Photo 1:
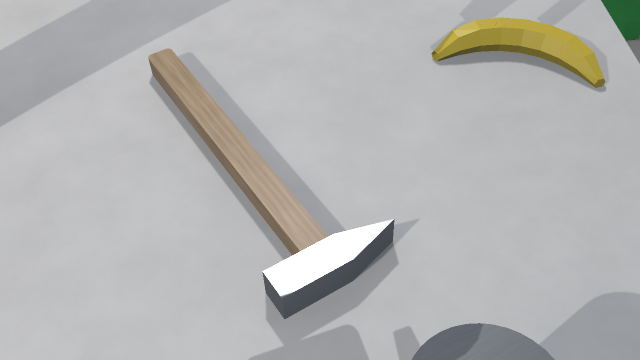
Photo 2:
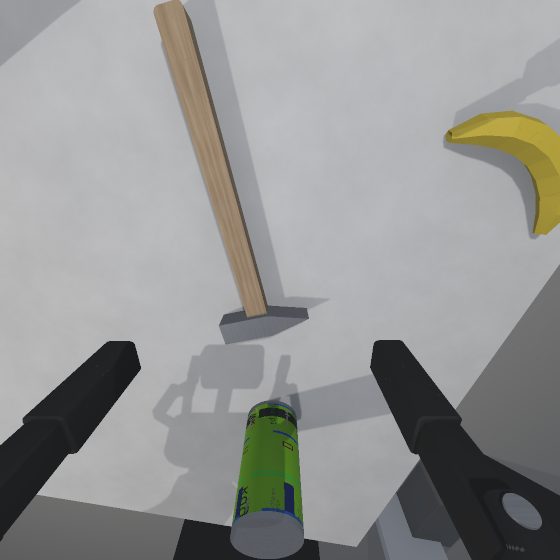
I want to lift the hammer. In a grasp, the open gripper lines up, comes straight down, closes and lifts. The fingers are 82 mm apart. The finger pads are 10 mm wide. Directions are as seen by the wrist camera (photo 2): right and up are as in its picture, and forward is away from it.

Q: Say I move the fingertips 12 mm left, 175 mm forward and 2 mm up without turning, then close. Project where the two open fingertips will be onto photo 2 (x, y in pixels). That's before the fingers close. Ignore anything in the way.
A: (221, 303) and (298, 302)

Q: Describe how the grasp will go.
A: It's held firmly, and lifts cleanly.

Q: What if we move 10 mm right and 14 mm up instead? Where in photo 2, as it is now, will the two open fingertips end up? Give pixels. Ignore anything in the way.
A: (167, 315) and (400, 314)

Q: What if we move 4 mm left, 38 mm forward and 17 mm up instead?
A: (174, 299) and (336, 298)
